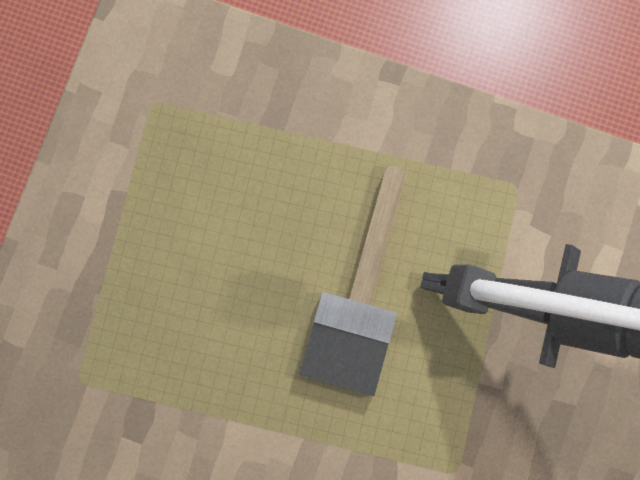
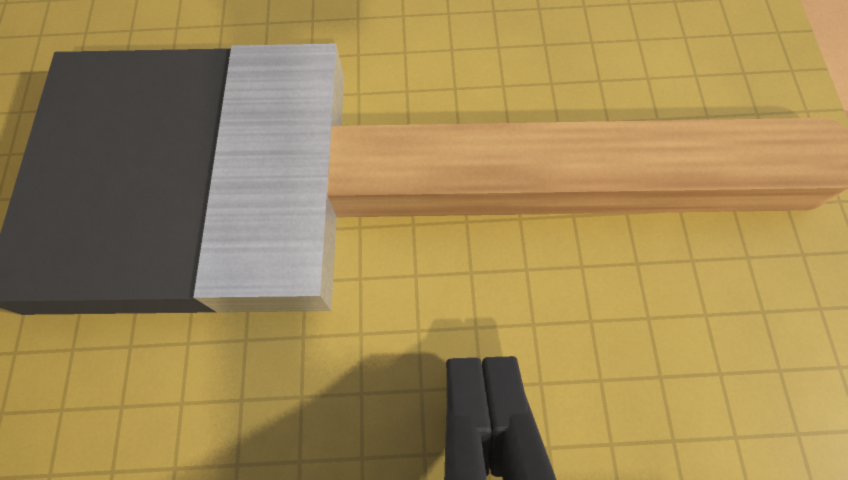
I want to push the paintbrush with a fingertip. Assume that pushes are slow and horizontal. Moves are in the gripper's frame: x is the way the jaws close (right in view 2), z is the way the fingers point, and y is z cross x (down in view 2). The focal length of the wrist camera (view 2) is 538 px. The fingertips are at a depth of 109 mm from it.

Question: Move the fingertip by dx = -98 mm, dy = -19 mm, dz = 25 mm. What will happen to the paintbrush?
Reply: It slides, and turns clockwise by about 5° (seen from above).

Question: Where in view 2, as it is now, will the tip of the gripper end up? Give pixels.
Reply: (33, 254)

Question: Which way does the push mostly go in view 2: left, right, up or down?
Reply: left

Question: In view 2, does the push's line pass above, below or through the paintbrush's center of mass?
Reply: Below it
